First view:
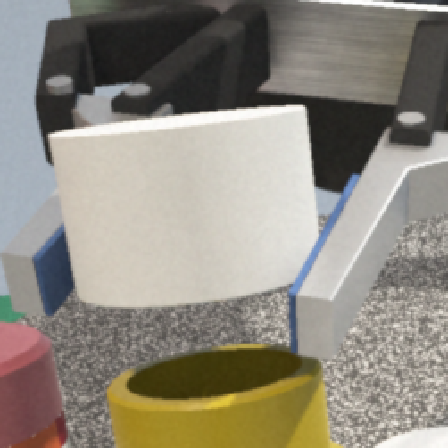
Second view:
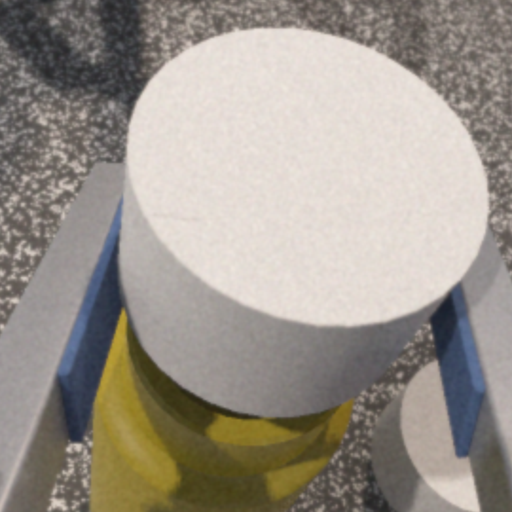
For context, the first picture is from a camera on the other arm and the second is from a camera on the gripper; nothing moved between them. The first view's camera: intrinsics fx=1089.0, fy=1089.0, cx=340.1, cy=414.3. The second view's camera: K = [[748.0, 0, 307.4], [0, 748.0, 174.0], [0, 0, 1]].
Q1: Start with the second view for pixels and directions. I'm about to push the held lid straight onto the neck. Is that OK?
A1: Yes. It's lined up and straight, so slide it straight on.
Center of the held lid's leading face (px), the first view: (201, 279)
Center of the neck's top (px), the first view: (214, 372)
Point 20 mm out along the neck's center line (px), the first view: (196, 244)
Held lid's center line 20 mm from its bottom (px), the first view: (181, 144)
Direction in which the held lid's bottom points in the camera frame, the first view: [0.10, 0.95, 0.31]
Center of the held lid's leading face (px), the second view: (270, 270)
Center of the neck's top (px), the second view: (249, 321)
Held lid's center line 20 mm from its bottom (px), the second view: (308, 175)
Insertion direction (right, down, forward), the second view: [-0.24, 0.59, 0.77]
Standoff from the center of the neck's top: 15 mm
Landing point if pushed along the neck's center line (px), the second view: (249, 321)
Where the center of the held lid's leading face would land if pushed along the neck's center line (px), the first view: (214, 372)
